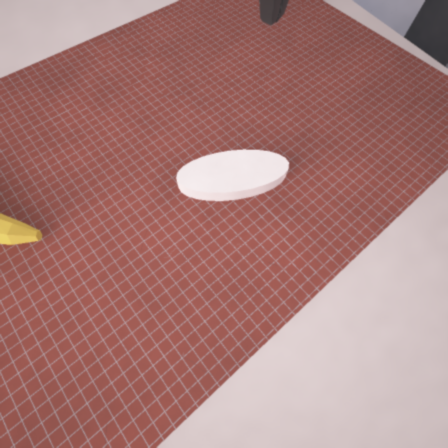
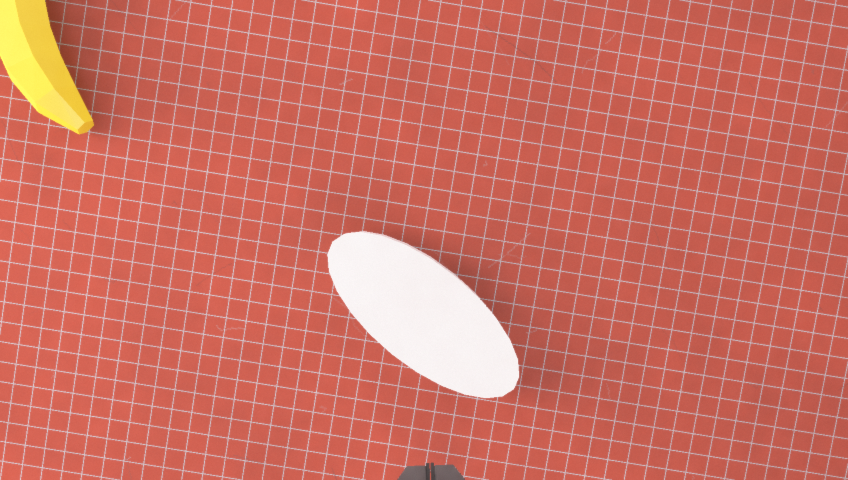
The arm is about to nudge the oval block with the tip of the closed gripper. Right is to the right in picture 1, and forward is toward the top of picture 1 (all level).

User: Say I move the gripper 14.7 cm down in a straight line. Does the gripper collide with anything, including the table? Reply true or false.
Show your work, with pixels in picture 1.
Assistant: Path of the gripper's tip: (271, 19) to (245, 185)
Height above the table: 15.0 cm to 0.3 cm
After 13.6 cm, a finger hits the oval block at (243, 177).
Answer: true
